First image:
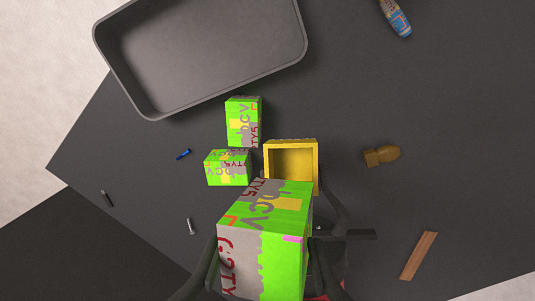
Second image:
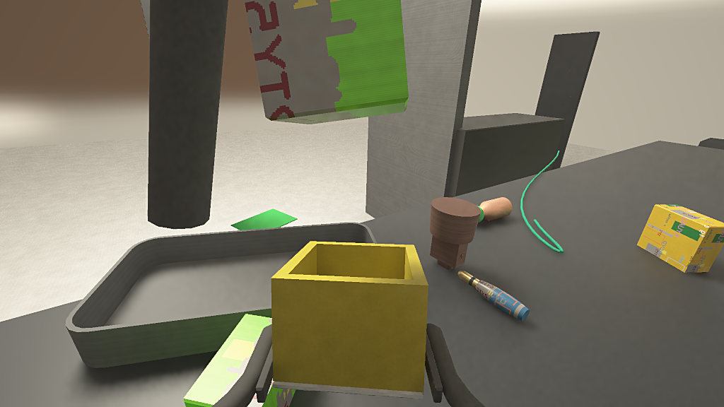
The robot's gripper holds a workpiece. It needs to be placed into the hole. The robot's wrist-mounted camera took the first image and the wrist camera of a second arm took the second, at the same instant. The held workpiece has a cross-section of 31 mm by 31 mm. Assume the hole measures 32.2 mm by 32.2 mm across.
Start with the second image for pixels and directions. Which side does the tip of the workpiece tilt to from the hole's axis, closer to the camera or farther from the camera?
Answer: Farther

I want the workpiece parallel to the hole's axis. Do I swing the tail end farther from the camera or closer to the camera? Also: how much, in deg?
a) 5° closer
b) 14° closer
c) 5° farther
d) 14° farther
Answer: c

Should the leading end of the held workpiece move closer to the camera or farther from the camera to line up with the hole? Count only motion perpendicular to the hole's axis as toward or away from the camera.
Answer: Farther

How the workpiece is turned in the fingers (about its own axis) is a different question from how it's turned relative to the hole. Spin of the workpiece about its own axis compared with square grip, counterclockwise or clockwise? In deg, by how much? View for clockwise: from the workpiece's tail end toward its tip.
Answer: 2° counterclockwise

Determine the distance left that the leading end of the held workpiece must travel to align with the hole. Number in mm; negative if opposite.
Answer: -2.9

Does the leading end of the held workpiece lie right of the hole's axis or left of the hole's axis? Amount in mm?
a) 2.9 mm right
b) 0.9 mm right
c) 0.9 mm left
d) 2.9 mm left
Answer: d

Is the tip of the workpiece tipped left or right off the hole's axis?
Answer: Right

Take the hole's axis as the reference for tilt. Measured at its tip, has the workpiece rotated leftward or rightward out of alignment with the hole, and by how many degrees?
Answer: Rightward, 8°

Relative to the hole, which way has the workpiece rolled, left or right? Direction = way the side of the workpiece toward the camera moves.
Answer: Left
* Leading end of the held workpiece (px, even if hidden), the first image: (284, 205)
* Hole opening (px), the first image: (290, 169)
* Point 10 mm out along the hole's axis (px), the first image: (289, 173)
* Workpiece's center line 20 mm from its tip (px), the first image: (275, 226)
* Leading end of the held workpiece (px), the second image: (347, 115)
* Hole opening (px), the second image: (356, 258)
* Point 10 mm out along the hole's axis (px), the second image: (356, 226)
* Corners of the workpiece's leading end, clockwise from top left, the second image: (270, 120), (405, 102), (403, 112), (309, 124)
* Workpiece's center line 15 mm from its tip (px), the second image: (339, 53)
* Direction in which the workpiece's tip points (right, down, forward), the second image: [0.12, 0.97, 0.21]
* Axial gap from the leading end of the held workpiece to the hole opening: 41.2 mm
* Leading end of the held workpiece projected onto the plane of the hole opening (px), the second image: (345, 268)
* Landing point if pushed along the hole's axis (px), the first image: (288, 183)
